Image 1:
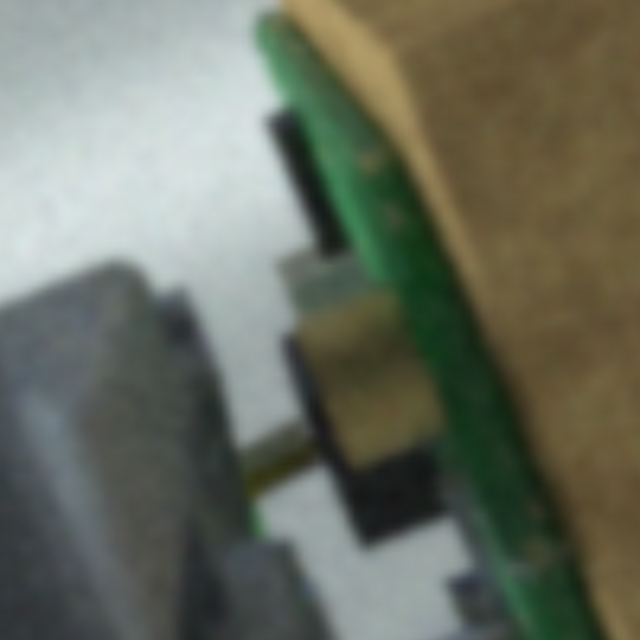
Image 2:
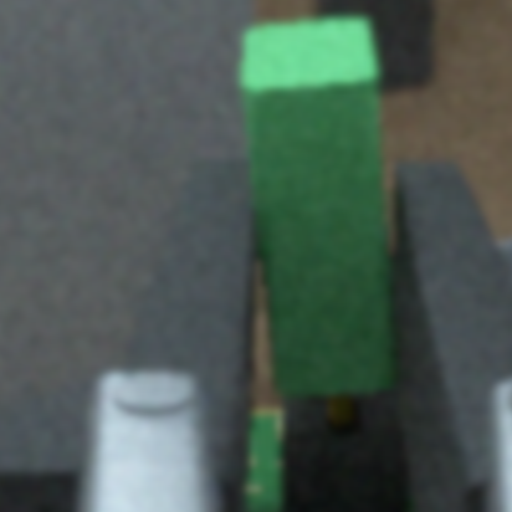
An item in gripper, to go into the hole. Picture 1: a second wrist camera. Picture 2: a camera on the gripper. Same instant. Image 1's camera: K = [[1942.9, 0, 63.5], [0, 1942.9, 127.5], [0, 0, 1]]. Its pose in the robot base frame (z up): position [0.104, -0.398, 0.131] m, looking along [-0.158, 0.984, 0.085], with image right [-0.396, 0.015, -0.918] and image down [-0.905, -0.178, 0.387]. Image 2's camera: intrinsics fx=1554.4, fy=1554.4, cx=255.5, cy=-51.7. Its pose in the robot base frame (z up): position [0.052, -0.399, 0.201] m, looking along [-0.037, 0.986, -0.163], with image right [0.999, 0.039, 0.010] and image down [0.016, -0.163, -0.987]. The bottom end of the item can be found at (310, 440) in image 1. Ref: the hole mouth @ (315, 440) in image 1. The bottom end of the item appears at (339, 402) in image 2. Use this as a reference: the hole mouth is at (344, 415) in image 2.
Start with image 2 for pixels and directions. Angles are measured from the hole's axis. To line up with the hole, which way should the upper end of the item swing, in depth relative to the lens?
Away from the lens

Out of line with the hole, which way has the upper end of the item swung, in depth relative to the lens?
Toward the lens

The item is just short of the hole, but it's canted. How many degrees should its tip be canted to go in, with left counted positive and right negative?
+6°

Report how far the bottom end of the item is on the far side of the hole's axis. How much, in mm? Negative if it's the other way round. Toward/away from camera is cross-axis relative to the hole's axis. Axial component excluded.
2

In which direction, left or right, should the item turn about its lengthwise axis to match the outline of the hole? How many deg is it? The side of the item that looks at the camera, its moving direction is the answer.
Can't tell exactly from this view: probably between 24 degrees left and 5 degrees right. I'd look again from closer, or from another side.

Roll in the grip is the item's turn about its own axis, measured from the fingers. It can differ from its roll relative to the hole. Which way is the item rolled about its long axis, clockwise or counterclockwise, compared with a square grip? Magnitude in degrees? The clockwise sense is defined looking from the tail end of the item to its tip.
Can't tell exactly from this view: probably between 25 degrees clockwise and 4 degrees counterclockwise. I'd look again from closer, or from another side.
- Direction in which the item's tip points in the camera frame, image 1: [0.87, -0.48, -0.06]
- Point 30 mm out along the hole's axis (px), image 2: (350, 96)
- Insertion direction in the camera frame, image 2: [-0.01, 0.99, 0.16]
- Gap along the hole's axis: 0 mm
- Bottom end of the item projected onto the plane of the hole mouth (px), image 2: (339, 406)
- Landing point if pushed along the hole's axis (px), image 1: (315, 438)

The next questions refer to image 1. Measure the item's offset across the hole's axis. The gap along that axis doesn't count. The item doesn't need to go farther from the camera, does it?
No, it doesn't.
